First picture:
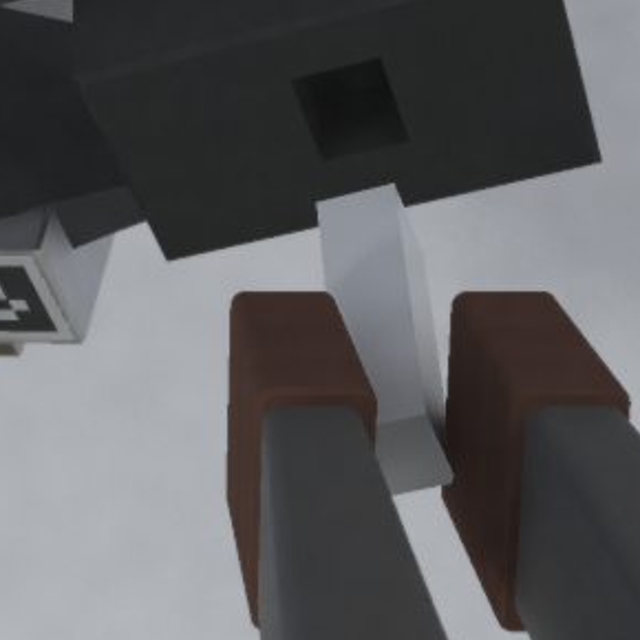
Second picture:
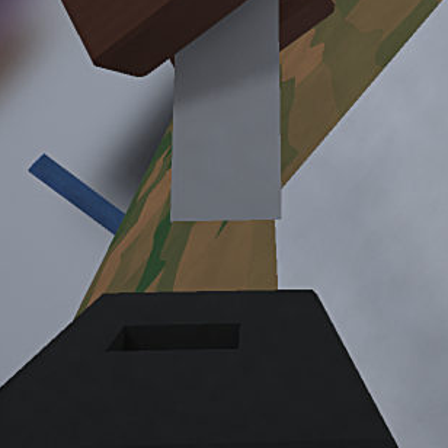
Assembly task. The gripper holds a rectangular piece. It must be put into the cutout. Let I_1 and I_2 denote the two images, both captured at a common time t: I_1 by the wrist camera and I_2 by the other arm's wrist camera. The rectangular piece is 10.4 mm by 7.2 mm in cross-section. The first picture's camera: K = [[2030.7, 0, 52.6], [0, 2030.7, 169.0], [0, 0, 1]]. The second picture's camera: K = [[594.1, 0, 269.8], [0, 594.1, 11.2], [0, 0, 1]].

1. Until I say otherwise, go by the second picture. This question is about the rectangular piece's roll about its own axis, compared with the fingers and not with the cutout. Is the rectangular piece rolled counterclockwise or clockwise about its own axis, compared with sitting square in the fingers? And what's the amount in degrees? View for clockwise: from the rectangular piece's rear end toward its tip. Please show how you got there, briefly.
Across its tip, its midline runs from (173,217) to (278,215)
Square in the fingers, that would run from (179,216) to (276,217)
So it's rolled about 22° counterclockwise
Answer: Counterclockwise, 22°
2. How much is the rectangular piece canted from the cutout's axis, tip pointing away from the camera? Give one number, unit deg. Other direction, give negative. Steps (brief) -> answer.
If it were straight, the rectangular piece would be seen about 85° from end-on
It's seen about 85° from end-on
Its rear end leans 85 - 85 = 0°
Answer: 0
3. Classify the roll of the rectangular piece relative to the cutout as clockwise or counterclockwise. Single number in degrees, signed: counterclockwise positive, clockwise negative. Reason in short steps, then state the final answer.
Across its tip, its midline runs from (173,217) to (278,215)
Matched to the cutout, that would run from (173,217) to (278,216)
So it's rolled about 2° counterclockwise
Answer: 2
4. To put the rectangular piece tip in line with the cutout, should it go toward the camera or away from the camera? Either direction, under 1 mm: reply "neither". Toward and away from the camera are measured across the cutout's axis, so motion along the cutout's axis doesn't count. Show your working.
The second picture: tip at (226,216), cutout at (177,336)
The first picture: tip at (370,228), cutout at (350,111)
Let g be the gap along the axis, d the offset away from the second picture's camera, and s the offset to the right in the second picture
s ≈ 4.5 mm
In the second picture it looks 10.2 mm out along the axis: 0.97 g + 0.25 d - 0.01 s = 10.2
In the first picture it looks 0.5 mm across the axis (right is positive): 0.97 d + 0.23 s = 0.5
Solving: g = 10.7 mm, d = -0.6 mm
Answer: neither
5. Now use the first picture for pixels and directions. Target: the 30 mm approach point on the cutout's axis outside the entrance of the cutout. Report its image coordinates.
(383,368)
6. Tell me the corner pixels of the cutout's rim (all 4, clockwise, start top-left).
(289,80), (380,57), (409,141), (322,161)
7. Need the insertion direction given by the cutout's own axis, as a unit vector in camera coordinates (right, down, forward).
[0.01, -0.73, 0.68]
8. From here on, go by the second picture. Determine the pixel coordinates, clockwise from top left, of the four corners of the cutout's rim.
(124,325), (239,323), (238,348), (104,351)
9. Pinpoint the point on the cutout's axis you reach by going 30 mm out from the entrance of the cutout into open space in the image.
(185,27)
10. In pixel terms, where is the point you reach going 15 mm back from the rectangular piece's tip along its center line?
(227,66)
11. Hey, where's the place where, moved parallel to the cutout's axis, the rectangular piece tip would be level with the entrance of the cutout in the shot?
(225,336)
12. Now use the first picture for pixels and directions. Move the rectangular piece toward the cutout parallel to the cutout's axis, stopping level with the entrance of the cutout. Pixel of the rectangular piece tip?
(359,143)
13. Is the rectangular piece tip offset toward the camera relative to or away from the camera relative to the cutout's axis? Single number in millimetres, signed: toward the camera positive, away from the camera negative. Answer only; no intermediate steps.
-4.5
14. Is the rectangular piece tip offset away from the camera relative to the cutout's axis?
Yes
